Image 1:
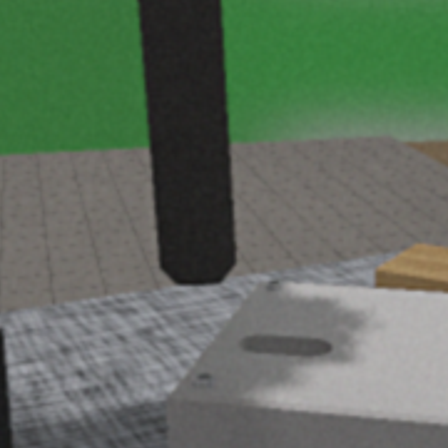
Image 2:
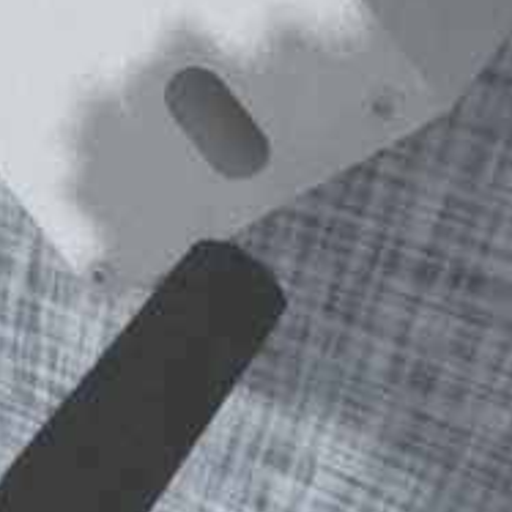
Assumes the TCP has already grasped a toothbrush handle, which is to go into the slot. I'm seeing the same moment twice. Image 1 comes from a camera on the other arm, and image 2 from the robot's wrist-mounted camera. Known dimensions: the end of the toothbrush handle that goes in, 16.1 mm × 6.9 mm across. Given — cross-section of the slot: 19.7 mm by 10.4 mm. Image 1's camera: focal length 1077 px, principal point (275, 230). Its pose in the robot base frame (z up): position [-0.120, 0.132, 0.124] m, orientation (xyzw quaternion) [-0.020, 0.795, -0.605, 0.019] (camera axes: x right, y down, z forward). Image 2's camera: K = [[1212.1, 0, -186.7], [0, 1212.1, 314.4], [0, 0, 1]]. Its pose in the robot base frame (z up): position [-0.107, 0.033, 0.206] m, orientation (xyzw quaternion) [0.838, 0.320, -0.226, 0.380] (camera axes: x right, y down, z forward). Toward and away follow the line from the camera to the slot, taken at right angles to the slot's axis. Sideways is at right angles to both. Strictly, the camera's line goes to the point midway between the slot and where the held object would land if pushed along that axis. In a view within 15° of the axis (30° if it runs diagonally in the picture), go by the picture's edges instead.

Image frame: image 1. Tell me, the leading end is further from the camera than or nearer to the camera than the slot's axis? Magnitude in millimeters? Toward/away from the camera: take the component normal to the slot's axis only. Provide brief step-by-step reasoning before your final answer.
Image 1: leading end at (199, 282), slot at (285, 345)
Image 2: leading end at (246, 267), slot at (216, 123)
Let g be the gap along the axis, d the offset away from image 1's camera, and s the offset to the right in image 1
s ≈ -17.4 mm
In image 1 it looks 13.1 mm out along the axis: 0.93 g + 0.37 d + 0.02 s = 13.1
In image 2 it looks 11.3 mm out along the axis: 0.55 g + 0.83 d + 0.1 s = 11.3
Solving: g = 11.1 mm, d = 8.3 mm
Final answer: 8.3 mm further
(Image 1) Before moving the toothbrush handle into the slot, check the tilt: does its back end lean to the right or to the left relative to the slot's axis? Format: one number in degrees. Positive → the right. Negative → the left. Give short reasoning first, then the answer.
Leading end at (199, 282)
50 mm back along its center line: (182, 41)
If it were straight, that would be at (192, 39)
The difference has a component of 10.0 px to the left
At about 5.14 px/mm, that's 10.0 / 5.14 = 1.9 mm
Its back end leans asin(1.9 / 50) = 2° that way, so its leading end points to the right
Final answer: -2
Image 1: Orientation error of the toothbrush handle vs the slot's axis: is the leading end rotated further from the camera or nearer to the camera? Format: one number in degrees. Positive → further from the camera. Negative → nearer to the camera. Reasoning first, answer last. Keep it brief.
If it were straight, the toothbrush handle would be seen about 72° from end-on
It's seen about 70° from end-on
Its back end leans 72 - 70 = 2° nearer to the camera, so its leading end points further from the camera
Final answer: 2
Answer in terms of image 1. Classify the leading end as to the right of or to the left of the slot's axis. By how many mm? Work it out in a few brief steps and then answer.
Leading end at (199, 282), slot at (285, 345)
Gap along the axis ≈ 11.0 mm
Pushed straight in, it lands at (200, 332)
Its miss has a component of 84.1 px to the left
Scale that way ≈ 4.82 px/mm
Offset = 84.1 / 4.82 = 17.4 mm
Final answer: 17.4 mm left
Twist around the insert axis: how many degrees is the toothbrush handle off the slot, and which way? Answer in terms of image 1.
15°, counterclockwise
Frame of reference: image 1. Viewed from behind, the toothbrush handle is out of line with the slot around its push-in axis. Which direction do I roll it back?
Clockwise
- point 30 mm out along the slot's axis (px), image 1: (284, 202)
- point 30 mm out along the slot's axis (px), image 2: (123, 211)
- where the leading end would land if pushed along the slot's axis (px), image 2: (275, 233)
